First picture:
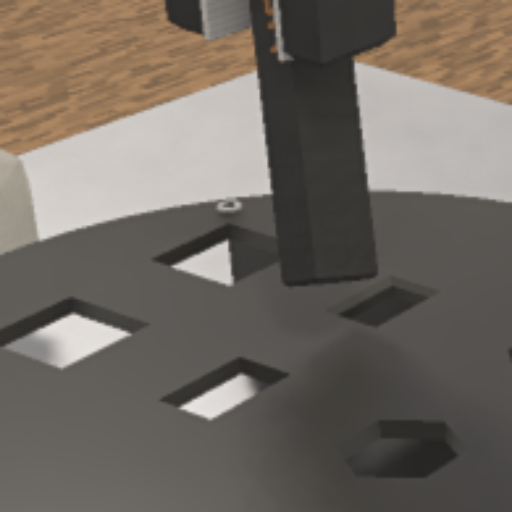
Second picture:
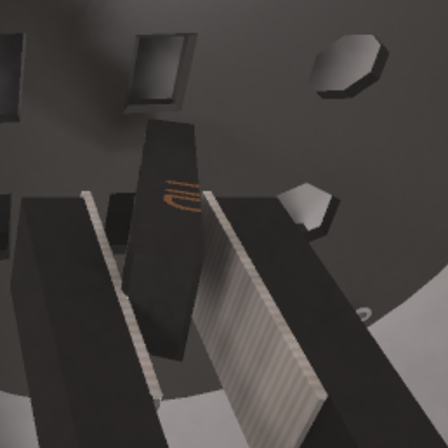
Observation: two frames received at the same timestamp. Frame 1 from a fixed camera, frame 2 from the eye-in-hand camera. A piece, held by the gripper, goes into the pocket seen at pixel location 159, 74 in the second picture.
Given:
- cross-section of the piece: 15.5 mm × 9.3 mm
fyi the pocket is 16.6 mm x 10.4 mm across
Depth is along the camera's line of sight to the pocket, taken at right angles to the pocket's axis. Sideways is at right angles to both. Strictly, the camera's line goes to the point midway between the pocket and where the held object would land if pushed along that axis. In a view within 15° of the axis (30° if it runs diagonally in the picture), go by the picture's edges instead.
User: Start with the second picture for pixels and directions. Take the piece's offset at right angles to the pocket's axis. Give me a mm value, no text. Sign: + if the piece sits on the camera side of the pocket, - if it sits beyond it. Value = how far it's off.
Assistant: -13
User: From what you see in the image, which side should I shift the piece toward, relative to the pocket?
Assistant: The right
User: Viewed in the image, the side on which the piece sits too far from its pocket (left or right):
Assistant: Left
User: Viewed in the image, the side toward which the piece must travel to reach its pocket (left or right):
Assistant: Right
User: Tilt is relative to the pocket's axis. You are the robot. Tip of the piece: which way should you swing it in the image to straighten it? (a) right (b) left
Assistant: b
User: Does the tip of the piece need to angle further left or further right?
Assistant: Further left
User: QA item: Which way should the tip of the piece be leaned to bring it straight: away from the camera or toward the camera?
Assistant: The tip should be leaned 26° toward the camera.
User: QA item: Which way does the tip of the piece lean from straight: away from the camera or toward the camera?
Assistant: The tip leans 26° away from the camera.
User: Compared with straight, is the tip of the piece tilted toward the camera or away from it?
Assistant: The tip is tilted 26° away from the camera.
